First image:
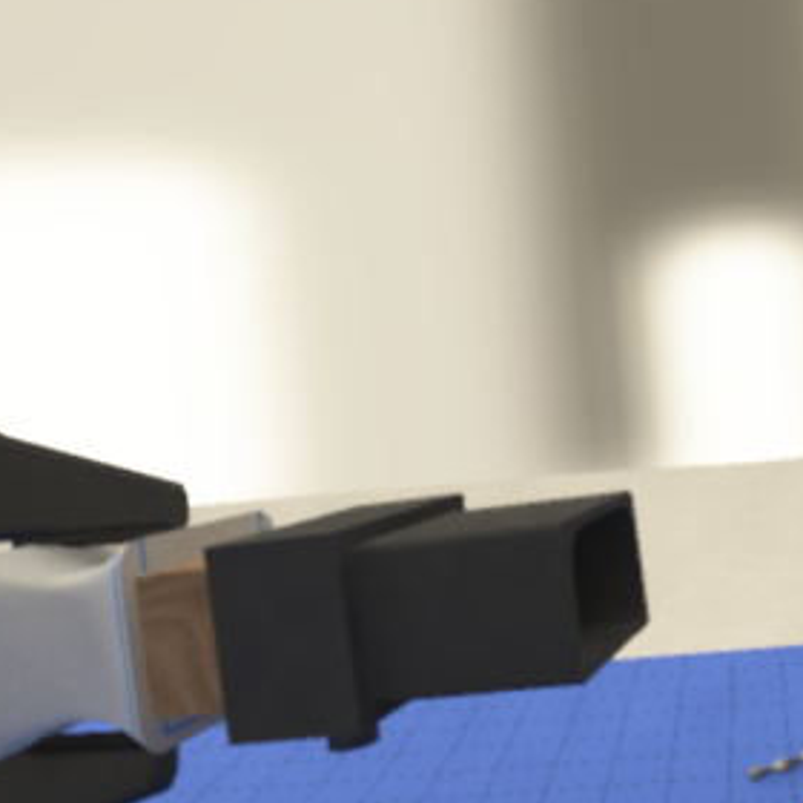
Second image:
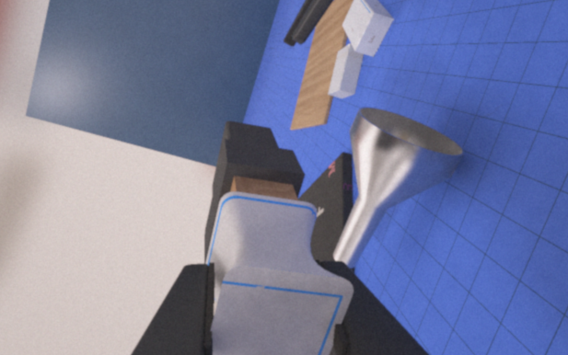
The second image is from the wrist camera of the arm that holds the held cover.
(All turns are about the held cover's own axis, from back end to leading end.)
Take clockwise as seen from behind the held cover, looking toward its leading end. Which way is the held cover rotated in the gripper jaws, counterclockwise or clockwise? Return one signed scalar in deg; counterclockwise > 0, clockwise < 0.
-12
